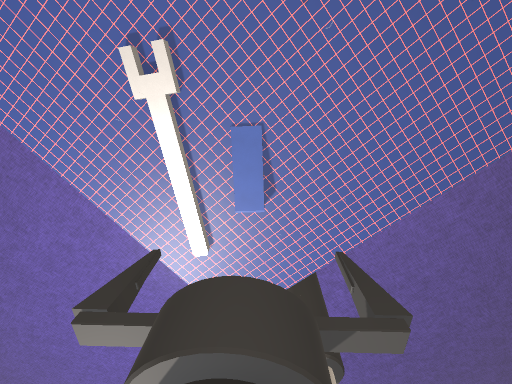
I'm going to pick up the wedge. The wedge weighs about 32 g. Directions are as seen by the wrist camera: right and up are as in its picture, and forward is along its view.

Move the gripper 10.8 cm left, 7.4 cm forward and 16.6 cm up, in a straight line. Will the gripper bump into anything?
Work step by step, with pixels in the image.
Path of the gripper's tip: (246, 253) to (131, 49)
Height above the table: 14.1 cm to 1.4 cm
Nothing is in the way.
Answer: No.

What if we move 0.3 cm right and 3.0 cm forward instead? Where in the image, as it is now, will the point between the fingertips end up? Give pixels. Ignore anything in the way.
(252, 242)

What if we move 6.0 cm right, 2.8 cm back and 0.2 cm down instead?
(369, 272)

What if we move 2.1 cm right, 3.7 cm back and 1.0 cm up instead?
(291, 252)

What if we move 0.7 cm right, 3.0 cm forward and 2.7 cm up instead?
(258, 205)
